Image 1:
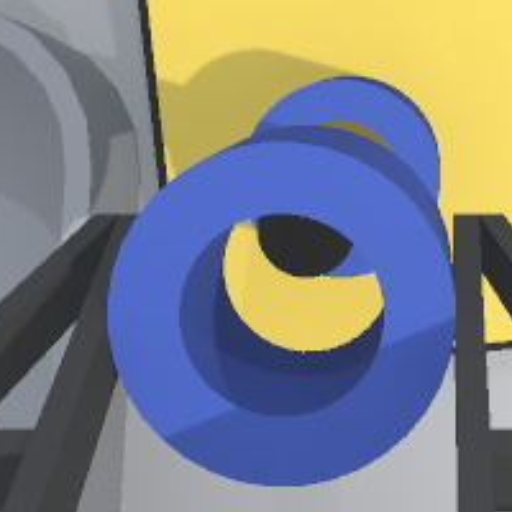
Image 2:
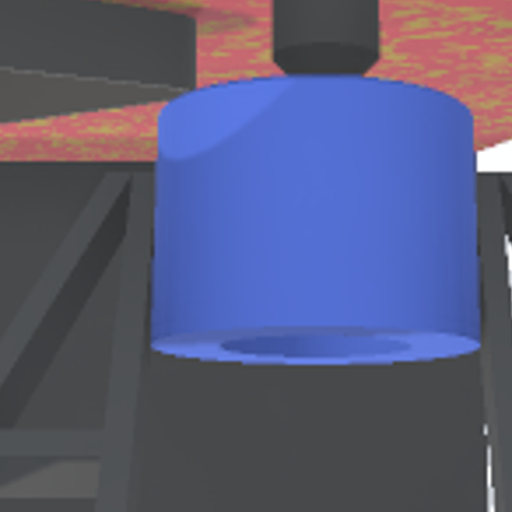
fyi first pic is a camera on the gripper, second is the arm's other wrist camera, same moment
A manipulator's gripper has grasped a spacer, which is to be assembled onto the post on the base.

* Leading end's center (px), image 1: [308, 267]
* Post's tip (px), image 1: [303, 232]
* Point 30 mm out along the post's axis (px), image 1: [225, 344]
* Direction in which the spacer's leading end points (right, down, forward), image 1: [0.00, -0.05, 1.00]
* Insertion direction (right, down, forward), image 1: [0.00, -0.05, 1.00]
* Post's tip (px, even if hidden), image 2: [325, 81]
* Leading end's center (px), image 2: [315, 115]
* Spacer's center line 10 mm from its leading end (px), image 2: [315, 282]
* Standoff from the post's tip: 3 mm
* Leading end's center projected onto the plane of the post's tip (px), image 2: [315, 73]
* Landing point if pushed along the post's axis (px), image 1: [312, 260]

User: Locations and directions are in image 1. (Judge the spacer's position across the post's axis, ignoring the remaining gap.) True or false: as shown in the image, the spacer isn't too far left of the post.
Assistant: True

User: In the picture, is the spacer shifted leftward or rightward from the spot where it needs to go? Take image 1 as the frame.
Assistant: It's shifted rightward.

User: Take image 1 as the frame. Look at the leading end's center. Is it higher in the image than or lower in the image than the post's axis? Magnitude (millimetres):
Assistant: Lower, 2 mm

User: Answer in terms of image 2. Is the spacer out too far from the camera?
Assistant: No

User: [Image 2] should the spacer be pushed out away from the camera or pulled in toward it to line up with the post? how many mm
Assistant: pushed out away from the camera, 2 mm
